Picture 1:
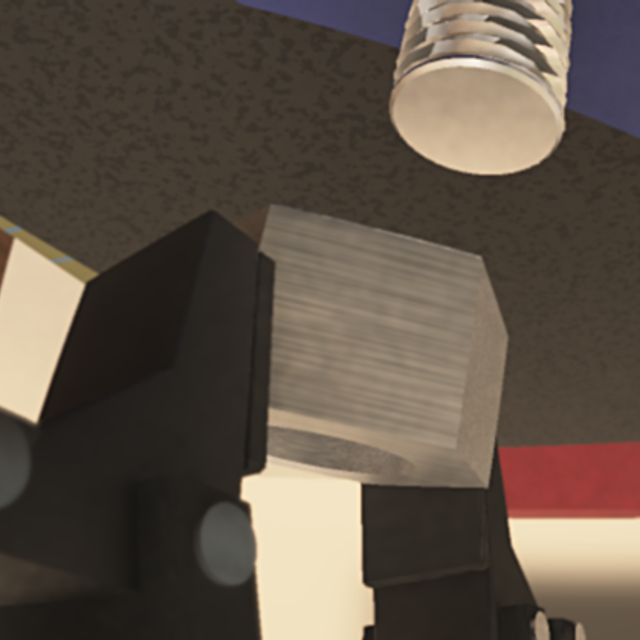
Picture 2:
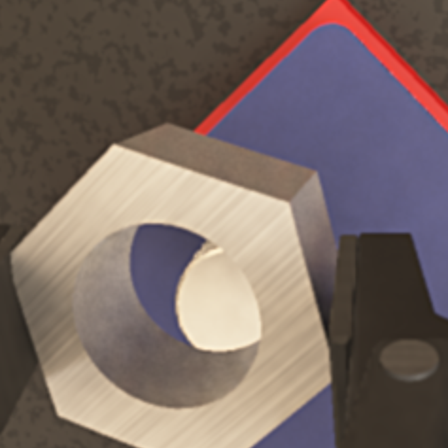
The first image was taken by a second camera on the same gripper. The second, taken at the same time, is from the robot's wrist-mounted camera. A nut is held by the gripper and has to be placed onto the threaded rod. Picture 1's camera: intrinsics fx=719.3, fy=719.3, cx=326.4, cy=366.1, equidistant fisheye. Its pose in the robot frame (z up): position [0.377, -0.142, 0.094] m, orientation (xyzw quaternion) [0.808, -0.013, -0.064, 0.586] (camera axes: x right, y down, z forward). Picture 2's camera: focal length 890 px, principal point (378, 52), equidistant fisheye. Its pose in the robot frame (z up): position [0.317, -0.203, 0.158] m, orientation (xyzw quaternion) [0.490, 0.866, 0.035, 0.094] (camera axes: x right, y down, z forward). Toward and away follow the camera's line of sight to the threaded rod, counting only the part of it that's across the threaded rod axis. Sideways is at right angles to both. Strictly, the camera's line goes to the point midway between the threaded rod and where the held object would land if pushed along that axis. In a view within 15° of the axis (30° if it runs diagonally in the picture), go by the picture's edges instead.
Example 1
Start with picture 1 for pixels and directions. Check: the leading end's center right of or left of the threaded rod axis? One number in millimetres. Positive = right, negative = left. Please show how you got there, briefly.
Leading end at (344, 292), threaded rod at (474, 124)
Gap along the axis ≈ 20.1 mm
Pushed straight on, it lands at (382, 142)
Its miss has a component of 87.1 px left
Scale that way ≈ 8.87 px/mm
Offset = 87.1 / 8.87 = 9.8 mm
Answer: -9.8

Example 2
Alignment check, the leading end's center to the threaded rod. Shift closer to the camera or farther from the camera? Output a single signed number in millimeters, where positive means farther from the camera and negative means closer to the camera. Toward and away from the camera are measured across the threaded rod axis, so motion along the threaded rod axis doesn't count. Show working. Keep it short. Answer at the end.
Picture 1: leading end at (344, 292), threaded rod at (474, 124)
Picture 2: leading end at (208, 271), threaded rod at (238, 310)
Let g be the gap along the axis, d the offset away from picture 1's camera, and s the offset to the right in picture 1
s ≈ -9.8 mm
In picture 1 it looks 19.3 mm out along the axis: 0.76 g + 0.64 d + 0.05 s = 19.3
In picture 2 it looks -5.3 mm across the axis (right is positive): -0.99 d - 0.16 s = -5.3
Solving: g = 20.2 mm, d = 6.9 mm
Answer: -6.9

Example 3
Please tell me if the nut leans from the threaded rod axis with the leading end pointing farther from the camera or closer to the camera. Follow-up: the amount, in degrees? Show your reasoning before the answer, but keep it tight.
Leading end at (344, 292)
10 mm back along its center line: (326, 383)
If it were straight, that would be at (322, 381)
The difference has a component of 1.7 px farther from the camera
At about 3.09 px/mm, that's 1.7 / 3.09 = 0.6 mm
Its rear end leans asin(0.6 / 10) = 3° that way, so its leading end points closer to the camera
Answer: 3° closer

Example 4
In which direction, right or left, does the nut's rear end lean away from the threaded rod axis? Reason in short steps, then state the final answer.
Leading end at (344, 292)
10 mm back along its center line: (326, 383)
If it were straight, that would be at (322, 381)
The difference has a component of 4.2 px right
At about 10.0 px/mm, that's 4.2 / 10.0 = 0.4 mm
Its rear end leans asin(0.4 / 10) = 2° that way, so its leading end points left
Answer: Right
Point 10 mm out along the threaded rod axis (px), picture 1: (462, 198)
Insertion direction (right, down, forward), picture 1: [0.23, -0.92, 0.32]
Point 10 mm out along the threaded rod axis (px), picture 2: (225, 334)
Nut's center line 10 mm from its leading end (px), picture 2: (183, 297)
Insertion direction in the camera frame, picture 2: [0.02, -0.05, 1.00]
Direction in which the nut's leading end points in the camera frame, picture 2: [0.09, -0.05, 0.99]
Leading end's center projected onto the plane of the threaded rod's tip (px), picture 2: (238, 230)

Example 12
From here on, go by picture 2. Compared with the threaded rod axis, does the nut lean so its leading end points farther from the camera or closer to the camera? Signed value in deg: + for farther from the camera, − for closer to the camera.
-2

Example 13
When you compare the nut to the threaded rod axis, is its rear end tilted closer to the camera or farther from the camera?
Farther
